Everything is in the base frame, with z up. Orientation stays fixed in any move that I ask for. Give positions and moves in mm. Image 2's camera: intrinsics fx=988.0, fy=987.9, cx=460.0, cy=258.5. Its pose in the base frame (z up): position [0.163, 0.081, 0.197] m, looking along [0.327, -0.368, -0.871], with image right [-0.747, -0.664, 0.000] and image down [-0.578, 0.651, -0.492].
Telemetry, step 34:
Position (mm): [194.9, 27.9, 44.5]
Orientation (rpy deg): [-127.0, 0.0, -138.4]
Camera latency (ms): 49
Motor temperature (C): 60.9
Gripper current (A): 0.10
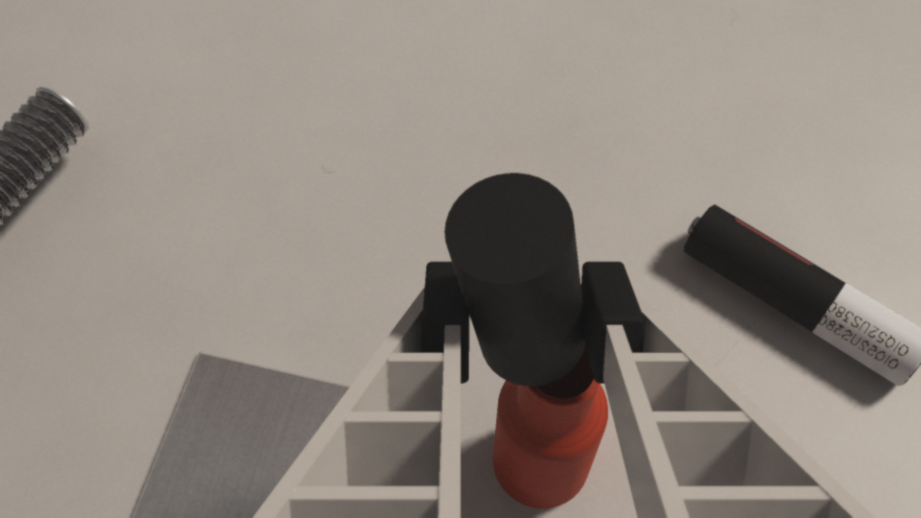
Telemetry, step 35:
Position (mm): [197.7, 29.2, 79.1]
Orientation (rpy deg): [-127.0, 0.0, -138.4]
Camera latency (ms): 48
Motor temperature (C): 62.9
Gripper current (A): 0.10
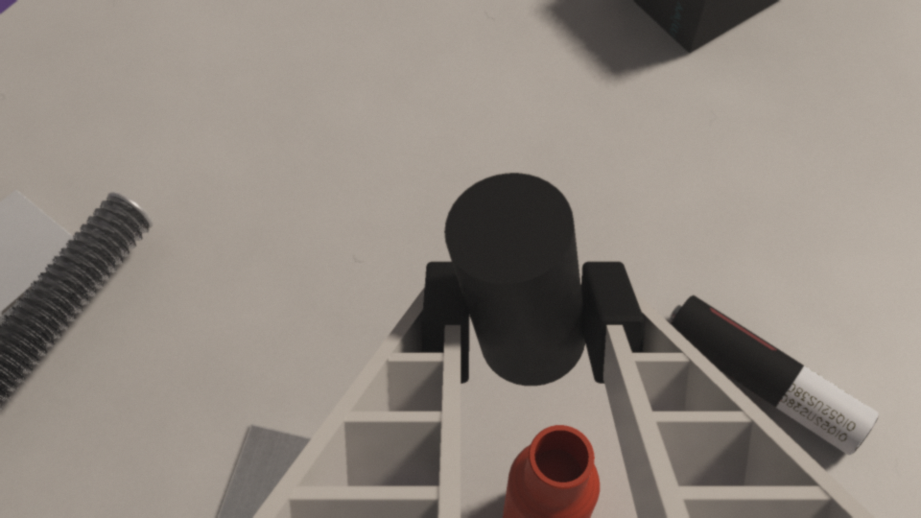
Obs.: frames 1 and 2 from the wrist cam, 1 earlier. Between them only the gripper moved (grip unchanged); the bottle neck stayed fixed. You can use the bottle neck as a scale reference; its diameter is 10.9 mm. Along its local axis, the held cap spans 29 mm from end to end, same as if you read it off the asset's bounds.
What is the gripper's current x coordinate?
197.7 mm

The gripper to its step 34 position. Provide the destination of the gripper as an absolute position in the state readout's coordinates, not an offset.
[194.9, 27.9, 44.5]
